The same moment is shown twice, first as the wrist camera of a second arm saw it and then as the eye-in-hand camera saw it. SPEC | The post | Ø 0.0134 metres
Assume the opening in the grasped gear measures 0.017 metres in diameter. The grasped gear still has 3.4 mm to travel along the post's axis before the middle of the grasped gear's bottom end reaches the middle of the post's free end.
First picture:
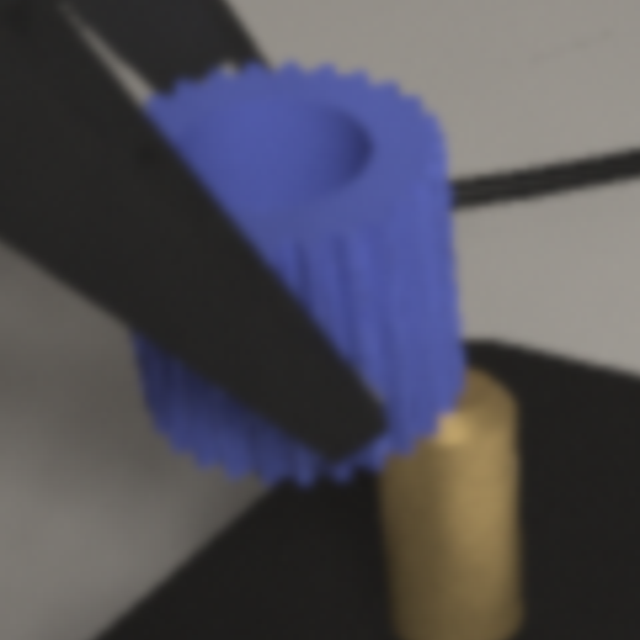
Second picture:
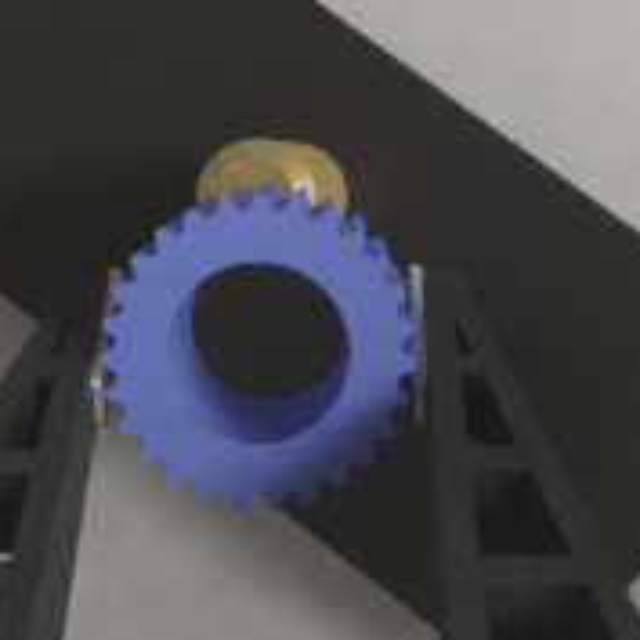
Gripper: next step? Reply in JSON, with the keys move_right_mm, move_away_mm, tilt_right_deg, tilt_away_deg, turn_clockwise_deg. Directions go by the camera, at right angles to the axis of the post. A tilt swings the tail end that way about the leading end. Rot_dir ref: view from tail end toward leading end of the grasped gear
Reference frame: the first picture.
{"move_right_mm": 12.7, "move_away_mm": 3.2, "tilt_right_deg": 2, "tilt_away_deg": 8, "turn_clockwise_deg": 0}
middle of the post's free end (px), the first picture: (442,389)
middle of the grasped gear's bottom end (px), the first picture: (305,382)
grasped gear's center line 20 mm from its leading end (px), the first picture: (276,190)
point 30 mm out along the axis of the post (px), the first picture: (423,74)
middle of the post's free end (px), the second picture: (251,200)
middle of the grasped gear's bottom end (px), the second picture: (270,320)
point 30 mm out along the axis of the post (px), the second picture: (186,206)
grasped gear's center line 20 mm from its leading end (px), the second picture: (260,347)
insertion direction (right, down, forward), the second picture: [0.16, 0.02, 0.99]
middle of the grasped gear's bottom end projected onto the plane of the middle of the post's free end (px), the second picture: (276,317)
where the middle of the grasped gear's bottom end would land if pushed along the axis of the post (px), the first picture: (309,415)
